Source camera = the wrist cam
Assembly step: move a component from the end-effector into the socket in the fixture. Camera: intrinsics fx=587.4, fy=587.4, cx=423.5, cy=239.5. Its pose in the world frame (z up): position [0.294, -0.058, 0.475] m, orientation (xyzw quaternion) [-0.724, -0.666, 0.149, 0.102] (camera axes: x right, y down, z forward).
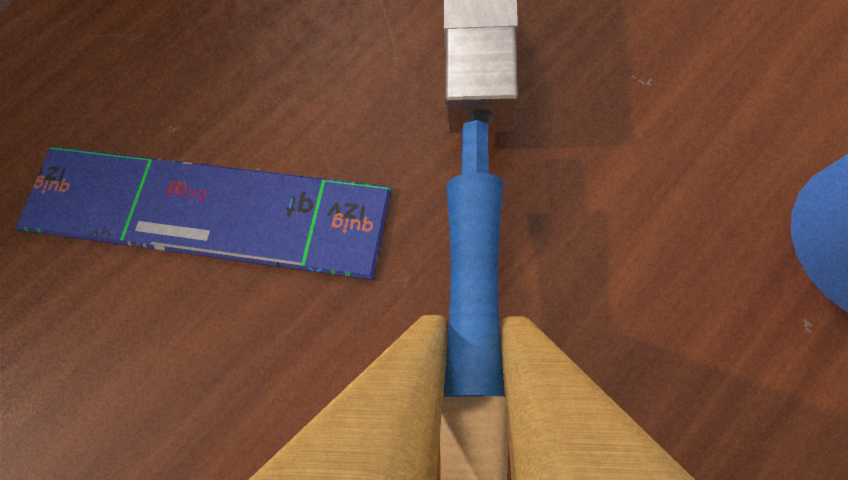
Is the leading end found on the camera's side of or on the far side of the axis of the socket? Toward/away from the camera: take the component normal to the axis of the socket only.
camera's side

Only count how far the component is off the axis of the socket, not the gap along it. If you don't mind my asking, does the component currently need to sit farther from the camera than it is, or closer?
farther

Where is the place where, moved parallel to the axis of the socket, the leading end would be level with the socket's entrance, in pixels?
(474, 114)

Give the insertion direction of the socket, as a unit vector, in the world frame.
[-1.00, 0.09, 0.00]

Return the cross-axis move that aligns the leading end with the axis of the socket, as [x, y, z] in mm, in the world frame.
[0.1, 1.1, -0.8]

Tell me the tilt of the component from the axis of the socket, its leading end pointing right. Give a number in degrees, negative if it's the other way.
1

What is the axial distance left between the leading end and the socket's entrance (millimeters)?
2.6

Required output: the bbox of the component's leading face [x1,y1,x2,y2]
[462, 120, 487, 134]

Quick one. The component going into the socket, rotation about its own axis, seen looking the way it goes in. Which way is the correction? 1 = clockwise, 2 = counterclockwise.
1

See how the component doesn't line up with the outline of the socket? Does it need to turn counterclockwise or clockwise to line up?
clockwise

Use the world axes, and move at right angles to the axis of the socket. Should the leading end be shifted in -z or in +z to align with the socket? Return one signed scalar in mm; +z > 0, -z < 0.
-0.8

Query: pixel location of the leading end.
(474, 127)

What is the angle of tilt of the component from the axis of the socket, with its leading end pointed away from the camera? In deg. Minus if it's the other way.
1

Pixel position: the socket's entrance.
(481, 116)

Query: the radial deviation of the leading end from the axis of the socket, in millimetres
1.3
